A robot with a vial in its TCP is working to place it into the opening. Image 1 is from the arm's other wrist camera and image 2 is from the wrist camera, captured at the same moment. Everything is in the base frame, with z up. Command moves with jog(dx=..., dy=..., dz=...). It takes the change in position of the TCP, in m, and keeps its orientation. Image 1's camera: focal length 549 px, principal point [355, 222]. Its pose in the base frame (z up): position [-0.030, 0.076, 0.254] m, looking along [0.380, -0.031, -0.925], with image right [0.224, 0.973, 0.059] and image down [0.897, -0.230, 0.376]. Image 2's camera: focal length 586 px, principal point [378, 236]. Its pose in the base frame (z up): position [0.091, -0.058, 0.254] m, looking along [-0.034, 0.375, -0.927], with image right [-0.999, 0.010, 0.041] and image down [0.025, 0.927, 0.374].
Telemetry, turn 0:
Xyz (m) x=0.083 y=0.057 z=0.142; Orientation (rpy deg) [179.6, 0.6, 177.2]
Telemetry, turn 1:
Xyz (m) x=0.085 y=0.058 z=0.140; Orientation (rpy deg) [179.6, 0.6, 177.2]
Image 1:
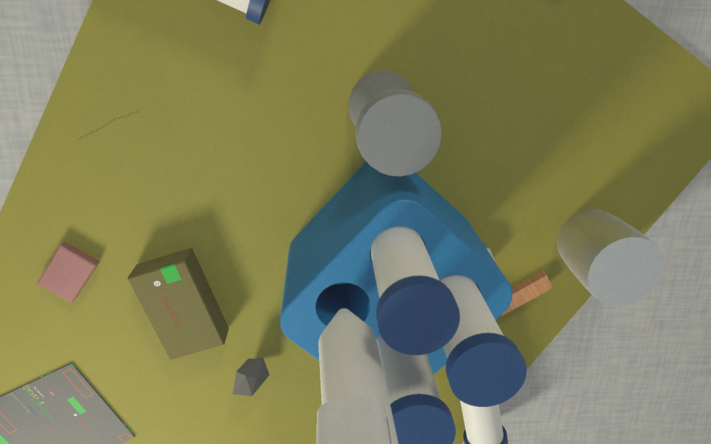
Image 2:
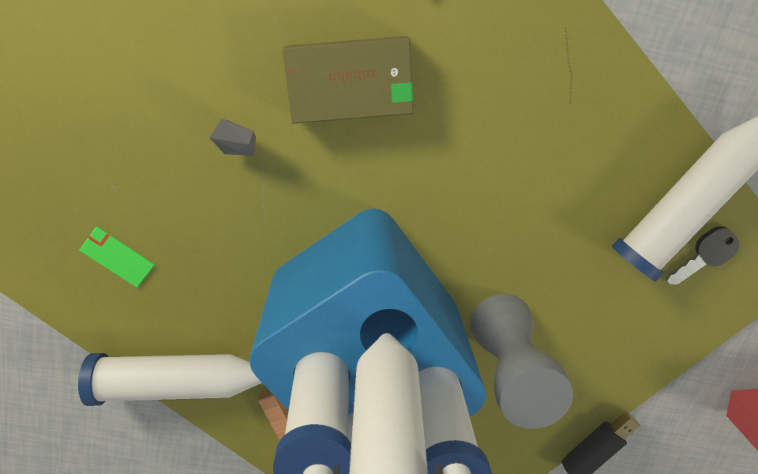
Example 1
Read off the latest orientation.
[179.6, 0.6, 177.2]

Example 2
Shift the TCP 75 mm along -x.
jog(dx=-0.075, dy=0.000, dz=0.000)

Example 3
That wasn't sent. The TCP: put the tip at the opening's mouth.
jog(dx=-0.001, dy=0.000, dz=-0.004)
